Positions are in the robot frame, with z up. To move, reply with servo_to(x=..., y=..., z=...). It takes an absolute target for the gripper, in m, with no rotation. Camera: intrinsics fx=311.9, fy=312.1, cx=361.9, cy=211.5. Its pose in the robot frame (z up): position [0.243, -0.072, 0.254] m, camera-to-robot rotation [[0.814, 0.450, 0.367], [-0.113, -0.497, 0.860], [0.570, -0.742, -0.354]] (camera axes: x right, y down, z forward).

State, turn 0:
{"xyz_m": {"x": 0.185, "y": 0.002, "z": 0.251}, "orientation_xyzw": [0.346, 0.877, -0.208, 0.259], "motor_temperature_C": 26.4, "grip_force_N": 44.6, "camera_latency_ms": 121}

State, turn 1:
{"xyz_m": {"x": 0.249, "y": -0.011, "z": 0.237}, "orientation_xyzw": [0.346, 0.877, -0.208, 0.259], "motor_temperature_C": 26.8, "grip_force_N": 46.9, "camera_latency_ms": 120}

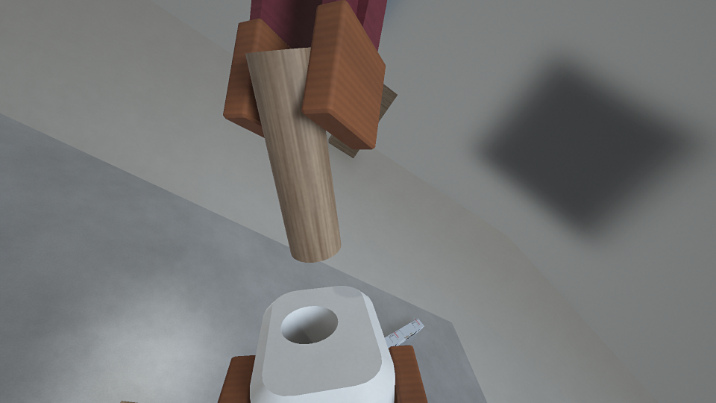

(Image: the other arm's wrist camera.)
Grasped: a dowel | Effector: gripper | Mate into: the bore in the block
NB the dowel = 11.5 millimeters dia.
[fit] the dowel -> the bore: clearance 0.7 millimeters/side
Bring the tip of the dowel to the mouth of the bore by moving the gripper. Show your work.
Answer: Now at {"x": 0.249, "y": -0.011, "z": 0.237}
Move by {"x": 0.007, "y": -0.008, "z": -0.014}
x: 0.249 + 0.007 = 0.256
y: -0.011 - 0.008 = -0.019
z: 0.237 - 0.014 = 0.223
Answer: servo_to(x=0.256, y=-0.019, z=0.223)
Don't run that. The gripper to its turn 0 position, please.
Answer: servo_to(x=0.185, y=0.002, z=0.251)
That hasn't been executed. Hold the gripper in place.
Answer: servo_to(x=0.249, y=-0.011, z=0.237)
